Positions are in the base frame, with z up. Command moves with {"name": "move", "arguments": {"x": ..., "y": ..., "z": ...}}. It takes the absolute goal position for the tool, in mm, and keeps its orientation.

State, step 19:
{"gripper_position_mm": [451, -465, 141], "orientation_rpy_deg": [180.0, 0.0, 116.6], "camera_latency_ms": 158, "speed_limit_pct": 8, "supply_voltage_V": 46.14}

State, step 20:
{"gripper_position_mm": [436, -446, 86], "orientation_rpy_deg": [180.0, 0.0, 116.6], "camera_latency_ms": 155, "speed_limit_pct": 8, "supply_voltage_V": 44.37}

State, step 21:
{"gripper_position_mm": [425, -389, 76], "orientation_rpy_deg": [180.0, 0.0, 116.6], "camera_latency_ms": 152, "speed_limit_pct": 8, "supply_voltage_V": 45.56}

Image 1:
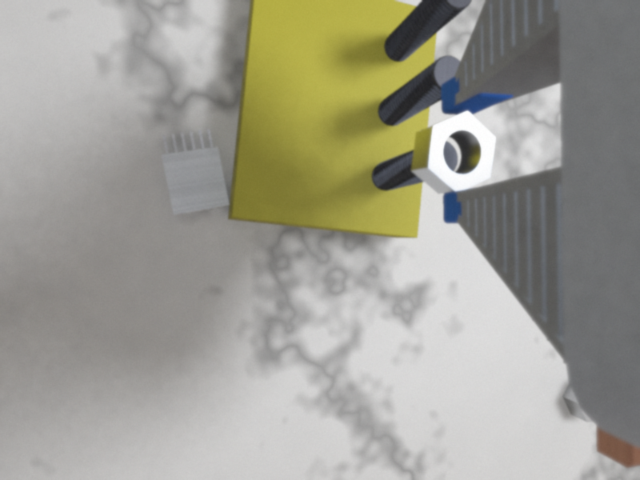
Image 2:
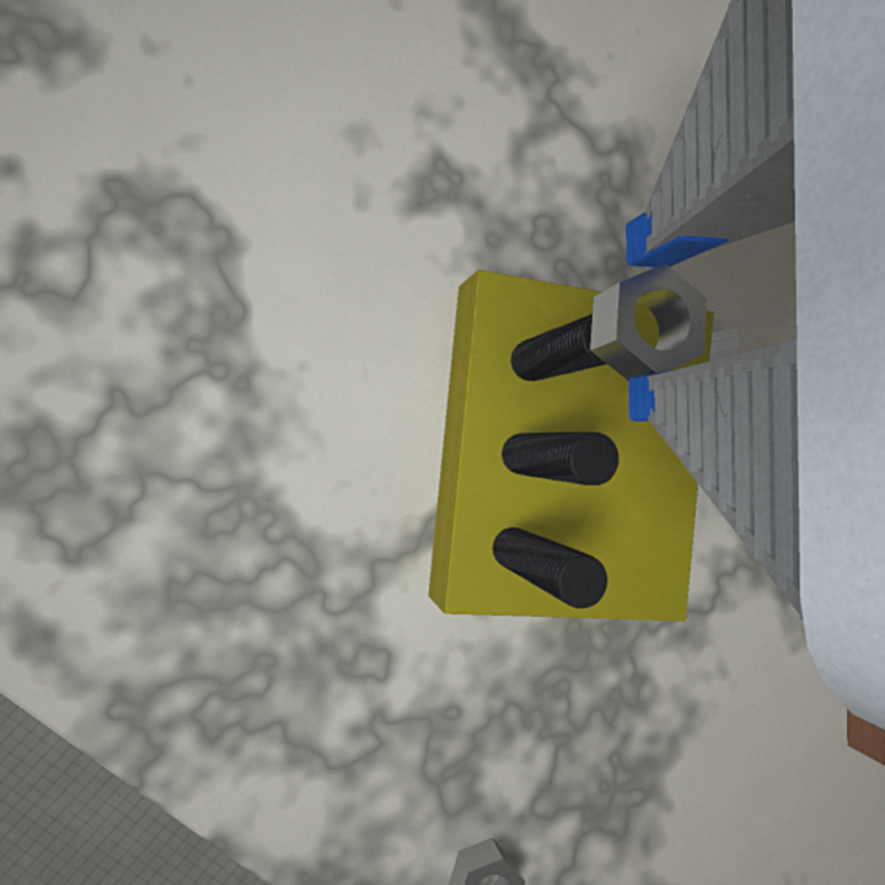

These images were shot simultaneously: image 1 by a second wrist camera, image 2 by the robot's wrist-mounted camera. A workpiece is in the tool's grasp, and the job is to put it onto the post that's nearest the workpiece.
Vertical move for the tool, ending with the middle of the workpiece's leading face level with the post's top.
{"name": "move", "arguments": {"x": 425, "y": -389, "z": 71}}

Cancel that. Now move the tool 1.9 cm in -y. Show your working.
Now at [425, -389, 76]
Move by [0, -19, 0]
x: 425 + 0 = 425
y: -389 - 19 = -408
z: 76 + 0 = 76
So: {"name": "move", "arguments": {"x": 425, "y": -408, "z": 76}}
